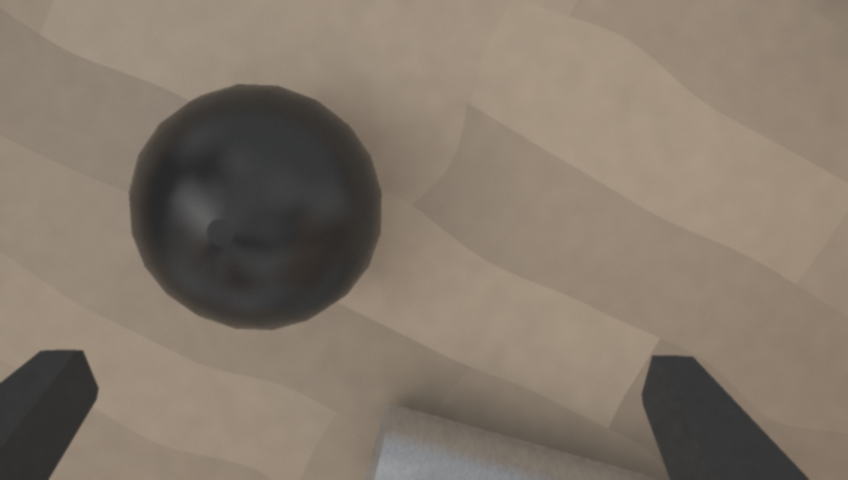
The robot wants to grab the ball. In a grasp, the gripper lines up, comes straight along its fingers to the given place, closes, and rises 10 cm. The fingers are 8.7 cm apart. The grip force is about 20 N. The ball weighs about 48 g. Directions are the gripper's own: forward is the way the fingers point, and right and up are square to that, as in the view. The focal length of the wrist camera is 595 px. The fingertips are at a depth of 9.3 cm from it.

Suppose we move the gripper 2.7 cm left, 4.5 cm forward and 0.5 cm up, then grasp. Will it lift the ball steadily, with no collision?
Yes.
